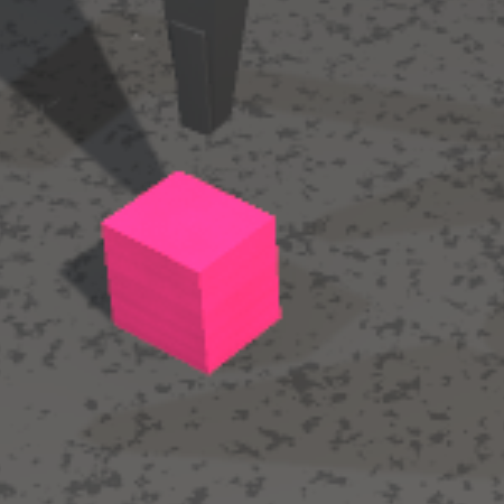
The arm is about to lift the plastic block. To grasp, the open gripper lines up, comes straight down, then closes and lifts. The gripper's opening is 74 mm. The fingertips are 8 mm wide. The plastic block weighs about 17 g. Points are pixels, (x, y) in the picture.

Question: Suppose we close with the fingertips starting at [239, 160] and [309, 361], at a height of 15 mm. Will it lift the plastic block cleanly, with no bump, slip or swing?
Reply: No
